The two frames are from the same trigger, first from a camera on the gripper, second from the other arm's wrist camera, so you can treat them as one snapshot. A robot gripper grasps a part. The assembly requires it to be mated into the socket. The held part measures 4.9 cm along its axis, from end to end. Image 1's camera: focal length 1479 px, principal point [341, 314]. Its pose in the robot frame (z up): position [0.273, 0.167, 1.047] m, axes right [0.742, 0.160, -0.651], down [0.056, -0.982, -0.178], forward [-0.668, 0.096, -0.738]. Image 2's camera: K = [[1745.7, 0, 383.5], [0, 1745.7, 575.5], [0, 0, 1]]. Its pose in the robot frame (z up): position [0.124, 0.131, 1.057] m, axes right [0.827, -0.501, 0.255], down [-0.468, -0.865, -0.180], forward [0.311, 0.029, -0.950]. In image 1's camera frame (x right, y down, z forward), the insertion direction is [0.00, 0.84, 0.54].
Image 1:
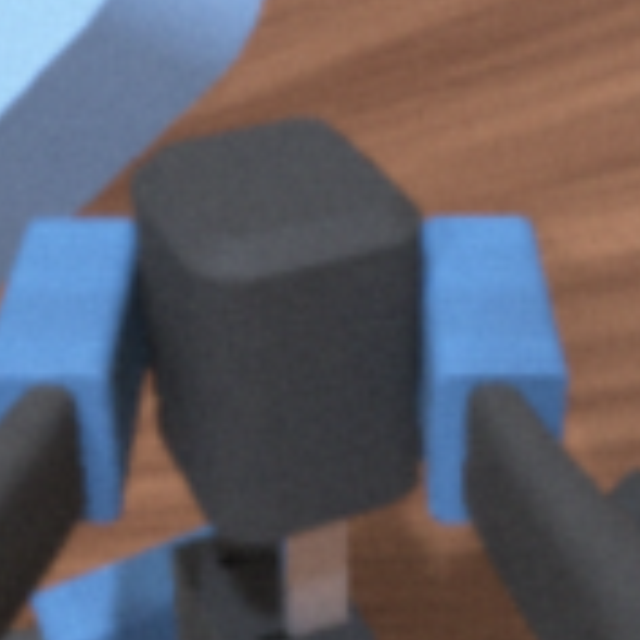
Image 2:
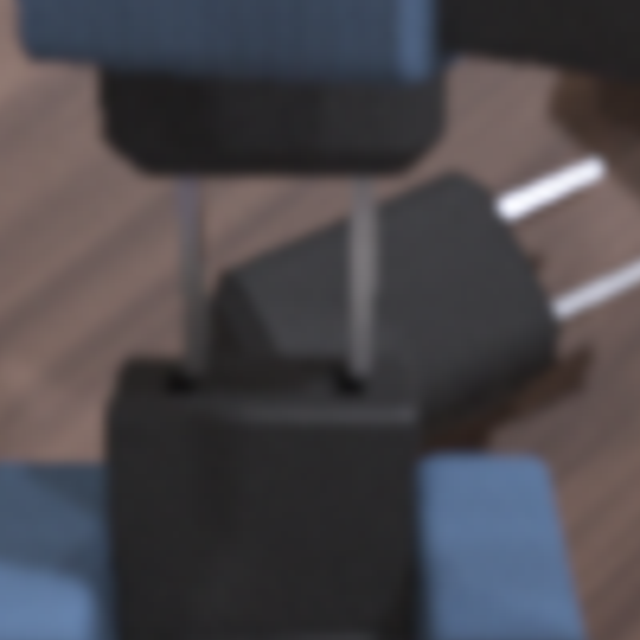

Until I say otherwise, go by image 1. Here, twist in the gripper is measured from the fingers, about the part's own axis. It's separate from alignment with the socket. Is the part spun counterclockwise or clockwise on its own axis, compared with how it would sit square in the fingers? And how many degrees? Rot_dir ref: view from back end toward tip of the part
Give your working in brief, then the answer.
Across its tip, its midline runs from [266, 597] to [321, 579]
Square in the fingers, that would run from [264, 589] to [323, 587]
So it's rolled about 24° counterclockwise
Answer: 24 degrees counterclockwise

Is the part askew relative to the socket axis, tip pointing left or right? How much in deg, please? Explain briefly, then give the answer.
Tip at [293, 588]
30 mm back along its center line: [281, 354]
If it were straight, that would be at [288, 352]
The difference has a component of 6.8 px left
At about 10.57 px/mm, that's 6.8 / 10.57 = 0.6 mm
Its back end leans asin(0.6 / 30) = 1° that way, so its tip points right
Answer: 1 degree right
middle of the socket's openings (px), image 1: [269, 591]
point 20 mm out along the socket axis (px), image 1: [264, 440]
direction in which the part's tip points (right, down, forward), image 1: [0.02, 0.84, 0.54]
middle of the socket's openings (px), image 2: [263, 381]
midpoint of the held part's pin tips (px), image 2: [279, 366]
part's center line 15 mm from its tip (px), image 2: [275, 172]
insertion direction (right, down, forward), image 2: [-0.01, 0.92, 0.40]
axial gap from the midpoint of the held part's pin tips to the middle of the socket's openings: 0.5 mm
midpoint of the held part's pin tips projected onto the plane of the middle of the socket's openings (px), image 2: [279, 372]
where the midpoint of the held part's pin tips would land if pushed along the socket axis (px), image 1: [293, 591]

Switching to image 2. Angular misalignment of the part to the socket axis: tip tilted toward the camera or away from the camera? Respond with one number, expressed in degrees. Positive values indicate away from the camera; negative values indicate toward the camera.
1
